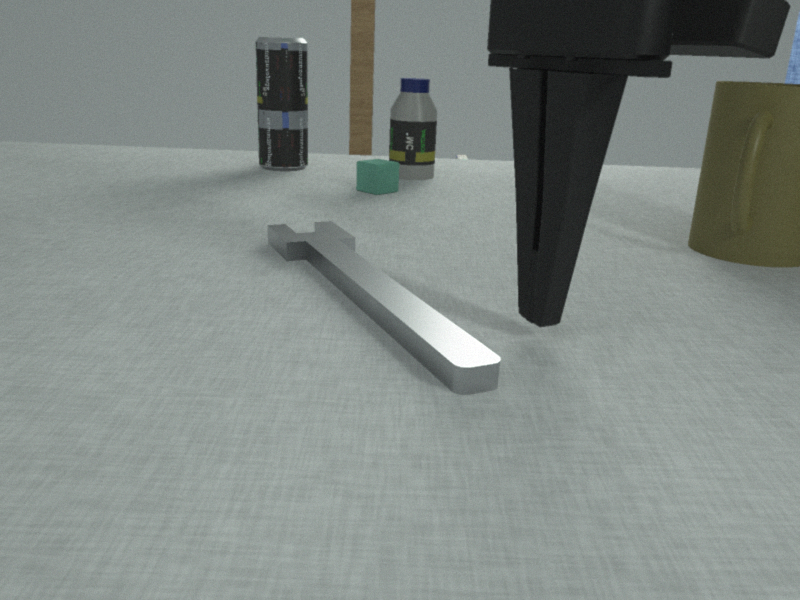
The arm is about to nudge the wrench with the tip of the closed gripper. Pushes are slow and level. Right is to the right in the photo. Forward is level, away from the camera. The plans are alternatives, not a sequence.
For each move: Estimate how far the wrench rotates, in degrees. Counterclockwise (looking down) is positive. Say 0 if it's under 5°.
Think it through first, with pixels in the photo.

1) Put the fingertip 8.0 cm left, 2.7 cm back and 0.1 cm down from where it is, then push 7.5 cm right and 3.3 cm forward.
Center of mass: (358, 279)
Path: (368, 338) to (525, 317)
Looking along the push, its line passes 8.4 cm right of the center of mass.
Pushing on the right turns it counterclockwise.
Answer: 27

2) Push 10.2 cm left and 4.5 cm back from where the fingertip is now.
Center of mass: (358, 279)
Path: (538, 320) to (314, 351)
Looking along the push, its line passes 9.2 cm left of the center of mass.
Pushing on the left turns it clockwise.
Answer: -26

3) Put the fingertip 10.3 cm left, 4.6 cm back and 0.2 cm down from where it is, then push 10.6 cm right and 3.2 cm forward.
Center of mass: (358, 279)
Path: (311, 355) to (550, 335)
Looking along the push, its line passes 9.8 cm right of the center of mass.
Pushing on the right turns it counterclockwise.
Answer: 24

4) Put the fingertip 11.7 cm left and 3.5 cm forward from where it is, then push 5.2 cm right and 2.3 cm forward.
Center of mass: (358, 279)
Path: (301, 288) to (401, 278)
Looking along the push, its line passes 1.2 cm right of the center of mass.
Pushing on the right turns it counterclockwise.
Answer: 14

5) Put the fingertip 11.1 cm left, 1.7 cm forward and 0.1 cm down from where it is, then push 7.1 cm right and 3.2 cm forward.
Center of mass: (358, 279)
Path: (310, 302) to (448, 287)
Looking along the push, its line passes 3.1 cm right of the center of mass.
Pushing on the right turns it counterclockwise.
Answer: 27
